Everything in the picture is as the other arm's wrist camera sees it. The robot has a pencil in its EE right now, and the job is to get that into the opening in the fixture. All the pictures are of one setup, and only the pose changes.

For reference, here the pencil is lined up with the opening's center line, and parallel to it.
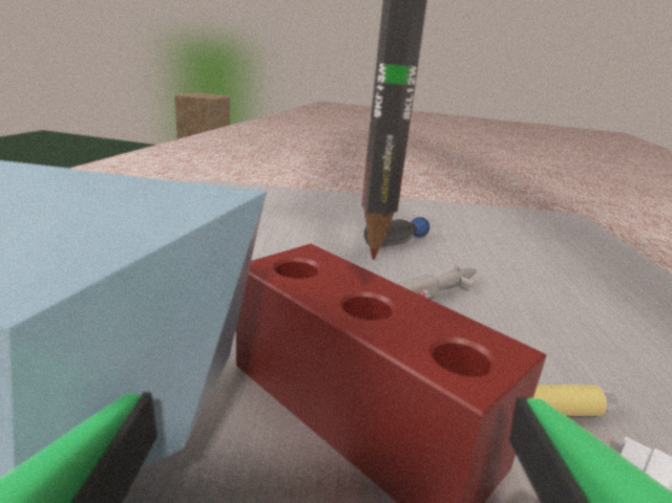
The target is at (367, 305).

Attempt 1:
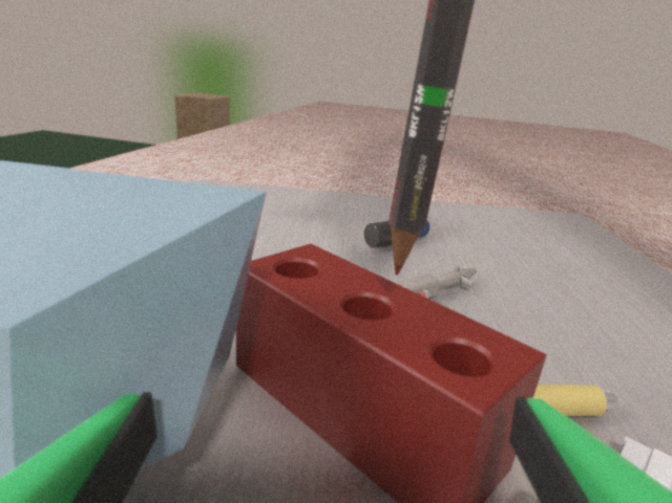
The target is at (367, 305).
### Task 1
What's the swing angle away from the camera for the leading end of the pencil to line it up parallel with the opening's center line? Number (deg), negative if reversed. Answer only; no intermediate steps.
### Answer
0

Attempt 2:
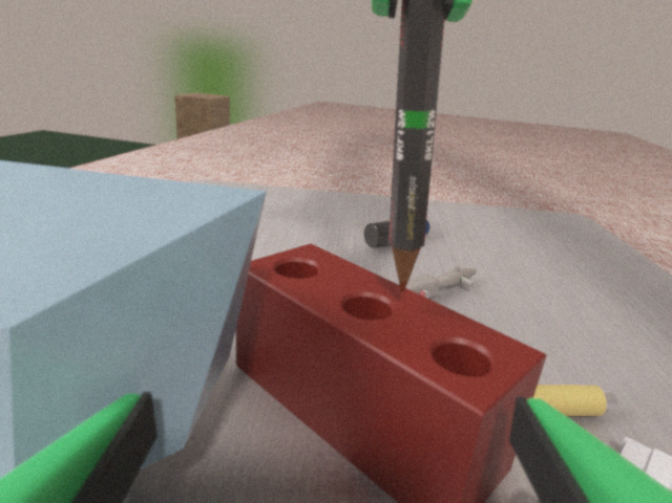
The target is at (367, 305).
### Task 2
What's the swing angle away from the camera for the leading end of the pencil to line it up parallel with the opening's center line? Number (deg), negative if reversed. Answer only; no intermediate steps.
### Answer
-1

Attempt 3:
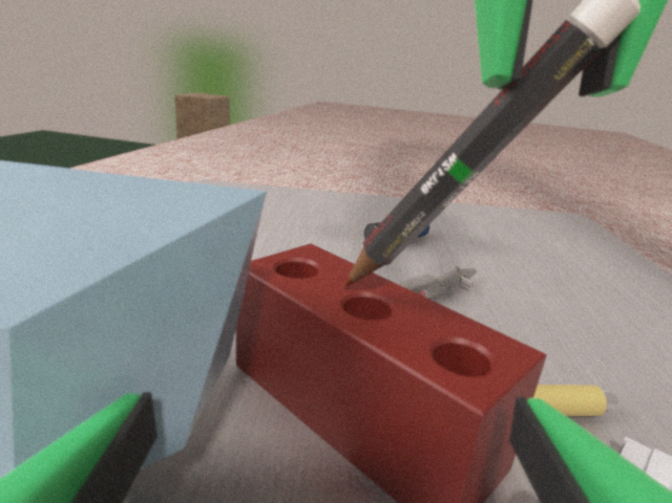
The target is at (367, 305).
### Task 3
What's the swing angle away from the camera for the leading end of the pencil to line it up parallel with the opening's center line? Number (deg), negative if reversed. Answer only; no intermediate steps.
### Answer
-11

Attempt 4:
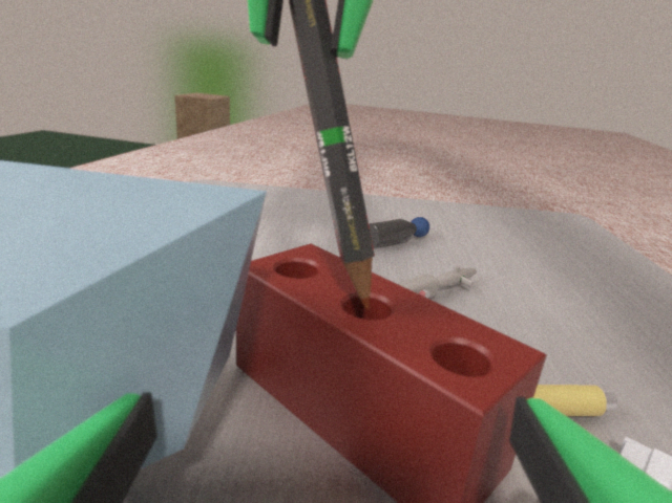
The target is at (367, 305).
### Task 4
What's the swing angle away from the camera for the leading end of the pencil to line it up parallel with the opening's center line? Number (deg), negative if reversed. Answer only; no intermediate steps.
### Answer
+13

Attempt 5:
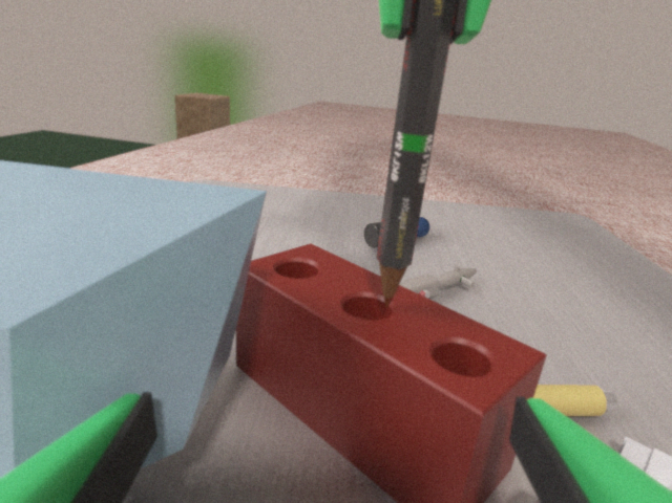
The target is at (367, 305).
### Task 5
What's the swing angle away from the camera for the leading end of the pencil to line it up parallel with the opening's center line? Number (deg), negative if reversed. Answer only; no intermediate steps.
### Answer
-2

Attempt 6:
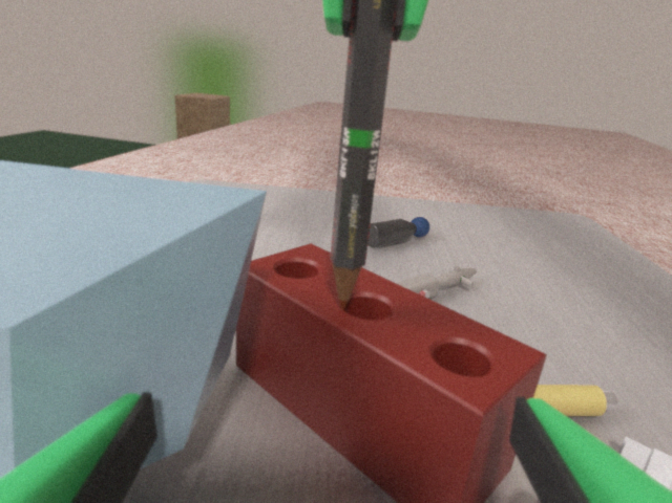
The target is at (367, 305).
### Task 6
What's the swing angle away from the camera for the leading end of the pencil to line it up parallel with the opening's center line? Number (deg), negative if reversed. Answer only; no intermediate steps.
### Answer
+1

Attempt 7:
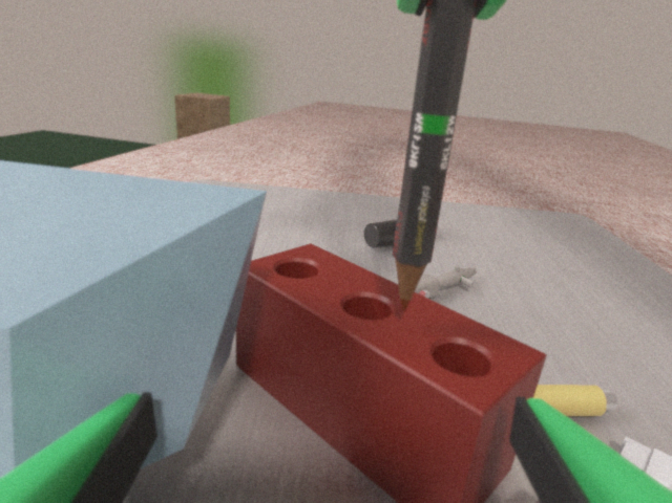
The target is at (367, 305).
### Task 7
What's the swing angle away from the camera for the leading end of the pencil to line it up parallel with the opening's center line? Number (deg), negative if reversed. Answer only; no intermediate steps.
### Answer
+1
